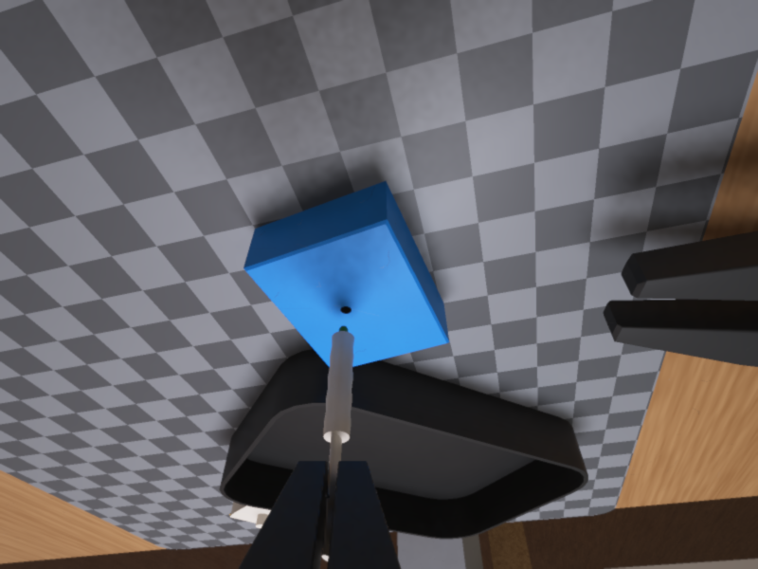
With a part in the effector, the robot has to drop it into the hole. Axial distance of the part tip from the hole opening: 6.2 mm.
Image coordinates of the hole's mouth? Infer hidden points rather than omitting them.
[346, 310]
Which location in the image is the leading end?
[343, 327]
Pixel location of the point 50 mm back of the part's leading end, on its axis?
[335, 458]
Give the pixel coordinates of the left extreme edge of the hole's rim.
[340, 309]
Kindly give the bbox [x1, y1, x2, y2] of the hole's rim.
[340, 306, 351, 313]
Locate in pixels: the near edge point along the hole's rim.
[346, 306]
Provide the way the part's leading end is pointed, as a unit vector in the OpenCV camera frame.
[0.00, -0.69, 0.72]
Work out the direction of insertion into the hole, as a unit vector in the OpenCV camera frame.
[0.00, -0.72, 0.69]
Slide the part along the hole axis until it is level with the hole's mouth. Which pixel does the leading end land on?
[344, 315]
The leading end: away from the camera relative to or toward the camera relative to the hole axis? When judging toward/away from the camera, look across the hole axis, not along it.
away
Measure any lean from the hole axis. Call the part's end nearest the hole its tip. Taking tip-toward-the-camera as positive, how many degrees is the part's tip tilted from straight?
-2 degrees
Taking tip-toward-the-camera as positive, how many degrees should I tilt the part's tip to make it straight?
2 degrees
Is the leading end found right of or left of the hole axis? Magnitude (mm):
0 mm
